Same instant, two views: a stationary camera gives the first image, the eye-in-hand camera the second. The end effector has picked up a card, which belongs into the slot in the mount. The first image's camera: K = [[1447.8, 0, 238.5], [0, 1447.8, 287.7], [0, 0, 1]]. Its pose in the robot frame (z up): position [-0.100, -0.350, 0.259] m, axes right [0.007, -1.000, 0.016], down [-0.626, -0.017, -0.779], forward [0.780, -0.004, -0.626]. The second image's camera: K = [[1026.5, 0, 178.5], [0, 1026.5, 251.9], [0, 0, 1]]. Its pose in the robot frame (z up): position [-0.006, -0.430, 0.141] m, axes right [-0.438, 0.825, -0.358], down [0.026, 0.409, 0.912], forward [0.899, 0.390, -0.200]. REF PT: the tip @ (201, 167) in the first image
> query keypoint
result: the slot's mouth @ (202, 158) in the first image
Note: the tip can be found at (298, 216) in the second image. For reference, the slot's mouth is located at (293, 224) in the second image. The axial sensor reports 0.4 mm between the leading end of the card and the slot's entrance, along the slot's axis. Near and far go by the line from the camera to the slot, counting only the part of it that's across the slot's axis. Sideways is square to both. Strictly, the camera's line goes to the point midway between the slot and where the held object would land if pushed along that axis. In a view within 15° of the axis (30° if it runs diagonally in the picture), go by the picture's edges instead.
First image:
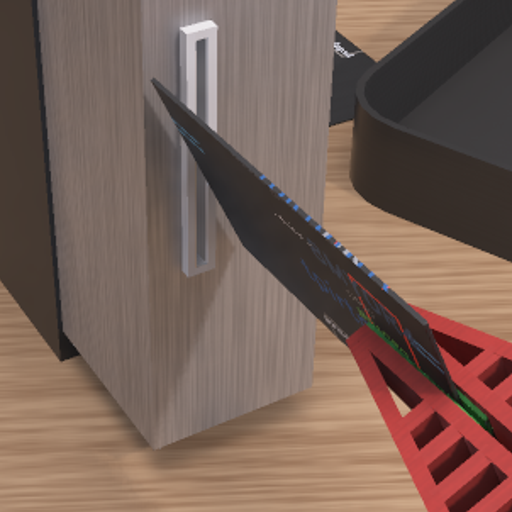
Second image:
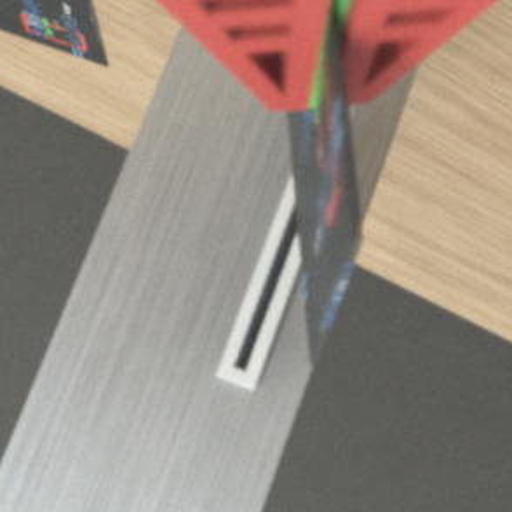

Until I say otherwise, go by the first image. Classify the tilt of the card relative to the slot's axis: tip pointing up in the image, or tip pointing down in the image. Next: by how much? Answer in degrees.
down, 1.2°
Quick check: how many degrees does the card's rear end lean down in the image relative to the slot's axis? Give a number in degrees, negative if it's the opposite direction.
-1.2
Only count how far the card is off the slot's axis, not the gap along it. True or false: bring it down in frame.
False
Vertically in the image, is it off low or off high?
Low
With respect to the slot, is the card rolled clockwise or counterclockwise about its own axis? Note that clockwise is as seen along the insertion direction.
counterclockwise
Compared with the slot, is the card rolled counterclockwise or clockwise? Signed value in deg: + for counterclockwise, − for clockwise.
24.5
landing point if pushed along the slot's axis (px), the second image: (298, 217)
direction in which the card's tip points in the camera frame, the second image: [0.08, 0.24, 0.97]
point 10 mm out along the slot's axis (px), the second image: (296, 209)
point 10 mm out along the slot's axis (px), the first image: (226, 182)
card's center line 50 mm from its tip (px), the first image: (340, 297)
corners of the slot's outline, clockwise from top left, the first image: (197, 42), (207, 39), (206, 262), (197, 265)
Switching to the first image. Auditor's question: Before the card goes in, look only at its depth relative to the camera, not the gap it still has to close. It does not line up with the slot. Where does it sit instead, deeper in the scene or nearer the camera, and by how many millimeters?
Deeper in the scene, 1.1 mm
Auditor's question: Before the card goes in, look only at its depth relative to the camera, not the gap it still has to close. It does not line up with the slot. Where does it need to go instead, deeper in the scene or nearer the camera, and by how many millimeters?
Nearer the camera, 1.1 mm
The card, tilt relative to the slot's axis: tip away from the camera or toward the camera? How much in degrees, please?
toward, 0.9°
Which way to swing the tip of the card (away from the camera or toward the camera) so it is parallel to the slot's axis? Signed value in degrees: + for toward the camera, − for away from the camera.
-0.9
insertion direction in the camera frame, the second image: [0.05, 0.23, 0.97]
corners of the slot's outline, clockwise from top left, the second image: (337, 88), (348, 92), (246, 369), (234, 365)
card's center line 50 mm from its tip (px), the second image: (312, 113)
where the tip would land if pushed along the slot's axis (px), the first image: (200, 166)
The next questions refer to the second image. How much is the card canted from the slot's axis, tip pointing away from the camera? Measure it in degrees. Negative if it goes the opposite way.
-0.2
